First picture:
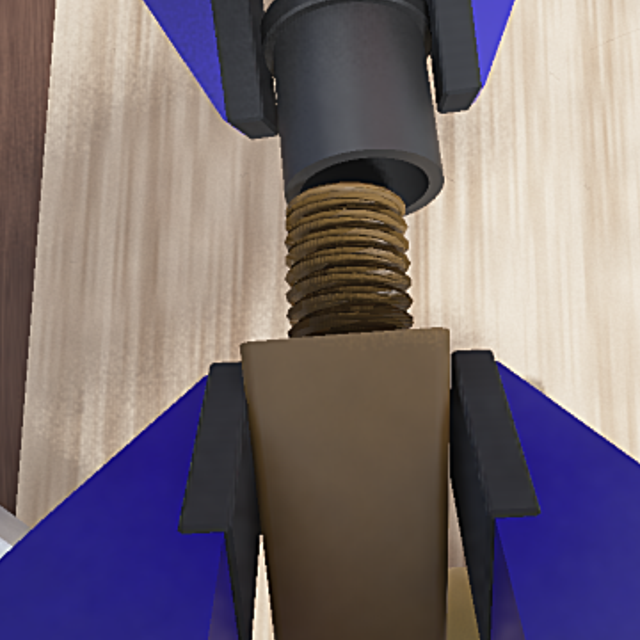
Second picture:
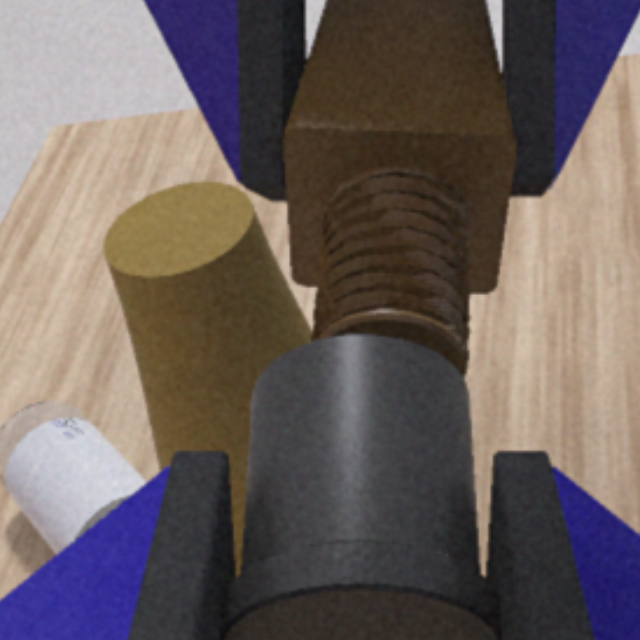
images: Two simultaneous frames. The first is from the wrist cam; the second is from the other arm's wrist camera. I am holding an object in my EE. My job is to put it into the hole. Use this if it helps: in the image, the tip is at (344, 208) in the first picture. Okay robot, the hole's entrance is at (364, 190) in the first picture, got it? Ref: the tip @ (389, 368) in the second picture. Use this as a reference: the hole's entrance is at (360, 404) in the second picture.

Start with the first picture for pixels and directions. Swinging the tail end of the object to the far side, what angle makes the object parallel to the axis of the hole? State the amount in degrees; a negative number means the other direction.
-1

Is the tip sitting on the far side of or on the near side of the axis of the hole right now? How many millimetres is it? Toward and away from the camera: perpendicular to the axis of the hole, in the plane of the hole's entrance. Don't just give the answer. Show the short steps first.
The first picture: tip at (344, 208), hole at (364, 190)
The second picture: tip at (389, 368), hole at (360, 404)
Let g be the gap along the axis, d the offset away from the first picture's camera, and s the offset to the right in the first picture
s ≈ -2.8 mm
In the first picture it looks 2.0 mm out along the axis: 0.89 g + 0.46 d + 0.01 s = 2.0
In the second picture it looks 3.5 mm out along the axis: 0.81 g - 0.59 d - 0.02 s = 3.5
Solving: g = 3.1 mm, d = -1.6 mm
=> Near side, 1.6 mm

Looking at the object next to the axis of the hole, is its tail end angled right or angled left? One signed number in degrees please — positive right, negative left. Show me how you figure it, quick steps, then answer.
Tip at (344, 208)
50 mm back along its center line: (365, 615)
If it were straight, that would be at (388, 612)
The difference has a component of 23.4 px left
At about 9.03 px/mm, that's 23.4 / 9.03 = 2.6 mm
Its tail end leans asin(2.6 / 50) = 3° that way, so its tip points right
=> -3
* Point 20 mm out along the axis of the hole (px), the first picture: (381, 332)
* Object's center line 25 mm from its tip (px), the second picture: (397, 190)
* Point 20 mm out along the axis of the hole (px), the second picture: (360, 253)
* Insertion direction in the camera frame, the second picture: [0.00, 0.81, -0.59]
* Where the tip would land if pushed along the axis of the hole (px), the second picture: (389, 393)
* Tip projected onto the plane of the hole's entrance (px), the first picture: (342, 187)
